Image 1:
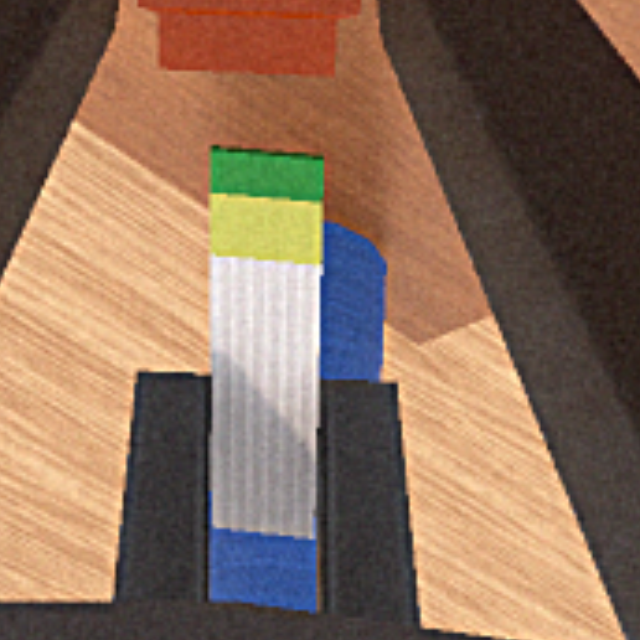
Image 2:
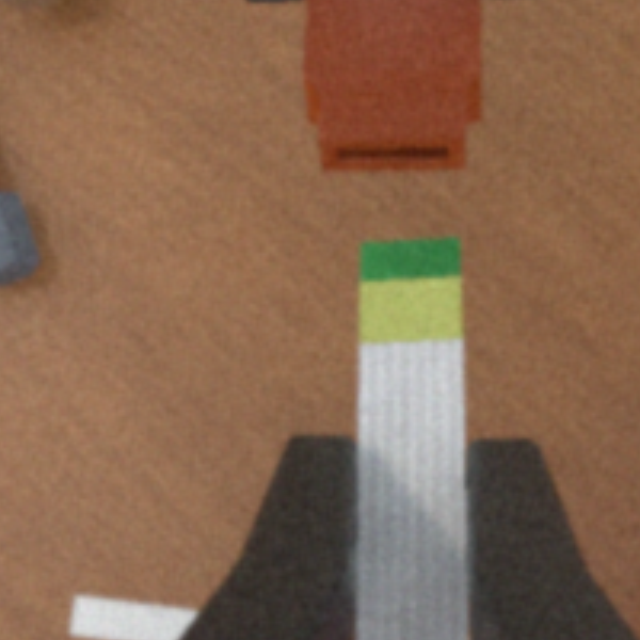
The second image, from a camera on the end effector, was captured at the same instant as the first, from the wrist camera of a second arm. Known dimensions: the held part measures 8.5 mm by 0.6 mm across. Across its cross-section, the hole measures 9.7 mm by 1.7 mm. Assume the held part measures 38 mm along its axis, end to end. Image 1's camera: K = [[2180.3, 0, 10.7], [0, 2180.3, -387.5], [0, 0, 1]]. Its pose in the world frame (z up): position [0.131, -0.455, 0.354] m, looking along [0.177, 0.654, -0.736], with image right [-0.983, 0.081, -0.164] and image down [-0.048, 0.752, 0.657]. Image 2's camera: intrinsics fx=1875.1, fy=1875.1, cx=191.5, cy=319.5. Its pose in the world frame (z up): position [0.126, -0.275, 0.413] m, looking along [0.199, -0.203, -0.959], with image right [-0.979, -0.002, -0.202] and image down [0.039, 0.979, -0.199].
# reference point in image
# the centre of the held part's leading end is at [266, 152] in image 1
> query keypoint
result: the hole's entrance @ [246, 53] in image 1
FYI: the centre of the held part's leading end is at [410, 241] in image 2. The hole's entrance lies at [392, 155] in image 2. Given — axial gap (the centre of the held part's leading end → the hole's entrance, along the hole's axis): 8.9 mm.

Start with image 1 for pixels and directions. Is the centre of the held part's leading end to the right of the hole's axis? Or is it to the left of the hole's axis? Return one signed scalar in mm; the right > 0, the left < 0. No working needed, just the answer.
1.6

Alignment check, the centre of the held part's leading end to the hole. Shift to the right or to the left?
Left
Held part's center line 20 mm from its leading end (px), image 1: [264, 358]
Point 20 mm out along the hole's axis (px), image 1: [242, 268]
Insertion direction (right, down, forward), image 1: [-0.03, -0.92, -0.40]
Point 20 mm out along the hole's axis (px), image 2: [389, 353]
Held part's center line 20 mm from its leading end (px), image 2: [411, 451]
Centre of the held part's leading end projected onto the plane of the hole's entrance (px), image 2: [411, 155]
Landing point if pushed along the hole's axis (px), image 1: [269, 54]

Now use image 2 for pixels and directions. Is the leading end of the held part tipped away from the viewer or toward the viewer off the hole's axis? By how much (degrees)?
0°
